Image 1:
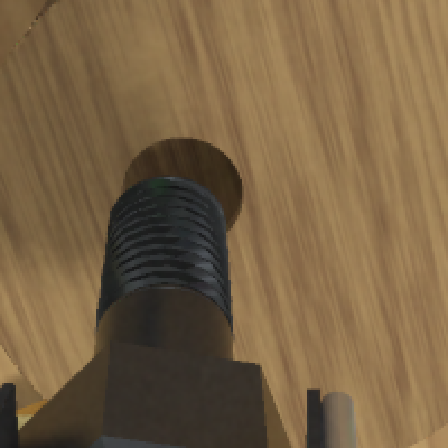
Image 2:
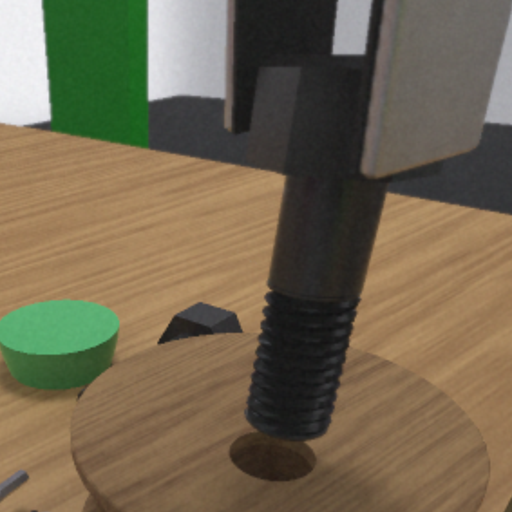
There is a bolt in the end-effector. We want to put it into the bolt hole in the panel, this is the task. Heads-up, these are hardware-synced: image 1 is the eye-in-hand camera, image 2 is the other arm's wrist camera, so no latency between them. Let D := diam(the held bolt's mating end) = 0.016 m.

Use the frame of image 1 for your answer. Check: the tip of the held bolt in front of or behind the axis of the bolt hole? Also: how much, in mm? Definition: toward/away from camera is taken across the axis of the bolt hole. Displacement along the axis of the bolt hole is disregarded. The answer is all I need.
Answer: 1.1 mm behind
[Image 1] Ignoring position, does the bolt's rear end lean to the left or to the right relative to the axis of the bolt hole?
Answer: Right
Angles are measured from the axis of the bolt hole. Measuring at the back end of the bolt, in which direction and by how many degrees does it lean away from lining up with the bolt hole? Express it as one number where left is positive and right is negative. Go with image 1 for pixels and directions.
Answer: -4°
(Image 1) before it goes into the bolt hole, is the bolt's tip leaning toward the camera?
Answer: yes
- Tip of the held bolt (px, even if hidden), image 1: [167, 225]
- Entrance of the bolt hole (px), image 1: [182, 194]
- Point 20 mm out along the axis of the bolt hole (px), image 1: [174, 255]
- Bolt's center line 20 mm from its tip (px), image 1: [165, 309]
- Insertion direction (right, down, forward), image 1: [-0.01, -0.40, 0.92]
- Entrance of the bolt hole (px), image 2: [271, 454]
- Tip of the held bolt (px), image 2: [285, 422]
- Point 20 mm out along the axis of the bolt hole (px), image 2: [283, 368]
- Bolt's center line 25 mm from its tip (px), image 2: [311, 296]
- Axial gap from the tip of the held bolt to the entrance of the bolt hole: 8.7 mm
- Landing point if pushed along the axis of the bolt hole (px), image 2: [280, 458]
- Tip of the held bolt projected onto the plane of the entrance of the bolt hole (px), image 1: [171, 200]
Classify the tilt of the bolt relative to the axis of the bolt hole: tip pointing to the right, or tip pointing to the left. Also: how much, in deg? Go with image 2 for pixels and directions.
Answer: 3 degrees left
